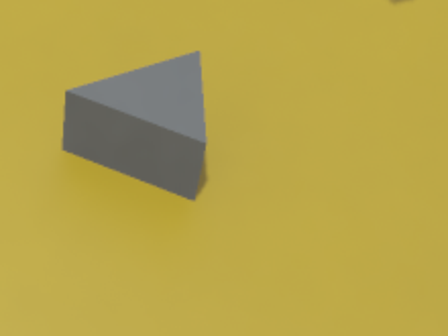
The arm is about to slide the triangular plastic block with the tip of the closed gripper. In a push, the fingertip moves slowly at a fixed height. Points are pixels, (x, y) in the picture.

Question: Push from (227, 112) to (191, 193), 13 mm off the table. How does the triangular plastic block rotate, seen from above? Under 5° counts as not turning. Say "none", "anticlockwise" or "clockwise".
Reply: clockwise
